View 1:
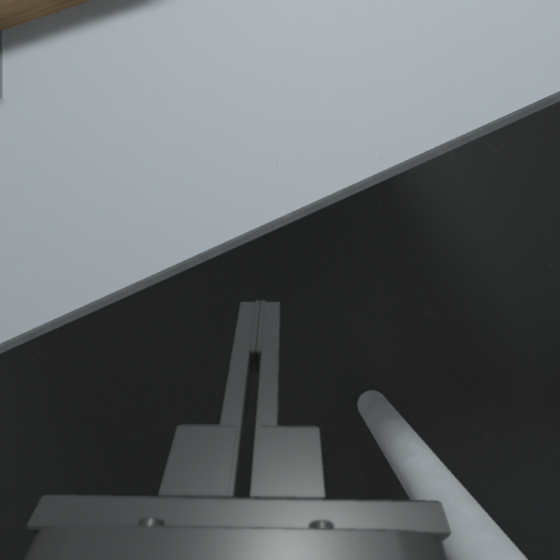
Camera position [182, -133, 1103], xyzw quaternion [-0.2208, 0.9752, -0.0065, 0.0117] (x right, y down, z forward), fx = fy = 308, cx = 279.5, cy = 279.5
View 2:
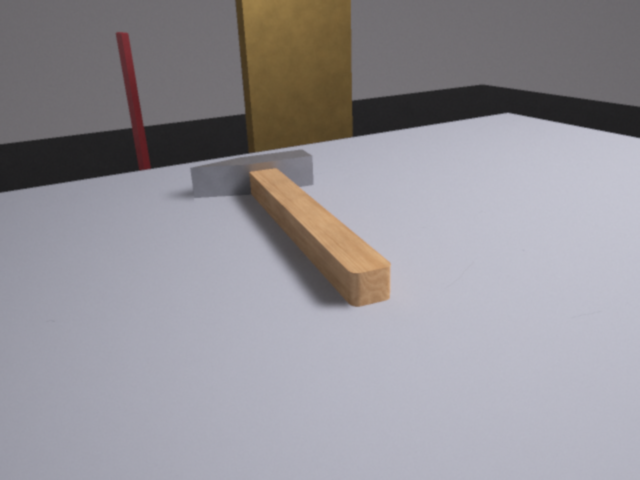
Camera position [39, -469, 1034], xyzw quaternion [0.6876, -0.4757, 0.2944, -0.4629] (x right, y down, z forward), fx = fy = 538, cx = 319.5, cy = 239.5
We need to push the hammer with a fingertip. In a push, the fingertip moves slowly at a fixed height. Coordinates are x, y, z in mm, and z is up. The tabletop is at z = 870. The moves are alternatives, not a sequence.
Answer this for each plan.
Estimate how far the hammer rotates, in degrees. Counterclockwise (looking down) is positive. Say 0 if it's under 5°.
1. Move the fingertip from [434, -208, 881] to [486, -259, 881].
32
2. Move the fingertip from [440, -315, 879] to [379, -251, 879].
-42
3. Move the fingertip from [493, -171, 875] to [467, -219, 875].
28
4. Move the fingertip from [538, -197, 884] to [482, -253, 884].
-20
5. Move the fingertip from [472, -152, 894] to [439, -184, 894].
17
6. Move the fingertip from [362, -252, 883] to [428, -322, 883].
25
